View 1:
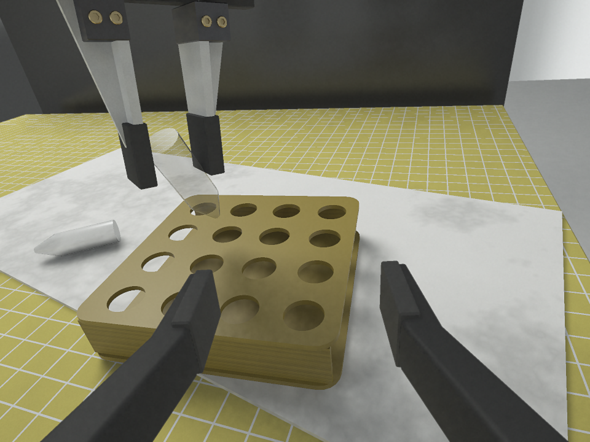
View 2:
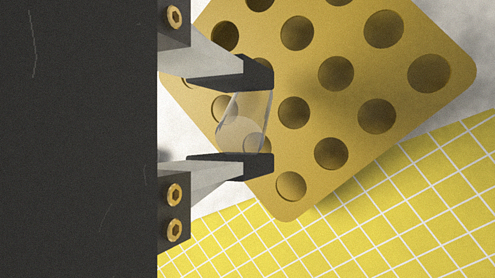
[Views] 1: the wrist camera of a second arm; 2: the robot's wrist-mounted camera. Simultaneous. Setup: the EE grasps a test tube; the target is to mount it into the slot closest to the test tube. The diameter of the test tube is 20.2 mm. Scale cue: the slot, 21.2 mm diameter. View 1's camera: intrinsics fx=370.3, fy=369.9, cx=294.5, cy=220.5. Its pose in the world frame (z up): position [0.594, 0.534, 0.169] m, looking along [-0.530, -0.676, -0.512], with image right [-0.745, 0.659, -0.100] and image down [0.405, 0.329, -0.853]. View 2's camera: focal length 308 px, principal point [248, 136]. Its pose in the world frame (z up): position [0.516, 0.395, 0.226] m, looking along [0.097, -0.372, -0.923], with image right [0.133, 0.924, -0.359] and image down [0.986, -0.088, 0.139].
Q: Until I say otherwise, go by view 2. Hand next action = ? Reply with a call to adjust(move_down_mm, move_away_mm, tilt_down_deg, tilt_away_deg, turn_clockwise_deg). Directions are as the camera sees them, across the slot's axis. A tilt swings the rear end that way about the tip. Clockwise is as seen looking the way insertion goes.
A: adjust(-5.5, 8.1, -20, 14, 0)
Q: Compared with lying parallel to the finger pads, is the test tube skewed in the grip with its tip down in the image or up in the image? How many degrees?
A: Up, 30 deg
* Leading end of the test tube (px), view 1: [216, 215]
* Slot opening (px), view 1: [227, 234]
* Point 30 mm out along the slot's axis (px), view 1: [218, 196]
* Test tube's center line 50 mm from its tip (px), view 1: [175, 161]
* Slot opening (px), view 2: [258, 74]
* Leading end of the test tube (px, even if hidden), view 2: [258, 83]
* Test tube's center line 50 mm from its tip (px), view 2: [245, 121]
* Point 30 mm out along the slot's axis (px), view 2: [240, 71]
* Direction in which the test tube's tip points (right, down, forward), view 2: [0.15, -0.49, 0.86]
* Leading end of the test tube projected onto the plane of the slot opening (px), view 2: [269, 83]
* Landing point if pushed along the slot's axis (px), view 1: [223, 242]
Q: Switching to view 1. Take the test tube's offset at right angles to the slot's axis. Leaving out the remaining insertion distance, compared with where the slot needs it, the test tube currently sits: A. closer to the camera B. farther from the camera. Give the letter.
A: A
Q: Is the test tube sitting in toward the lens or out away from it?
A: in
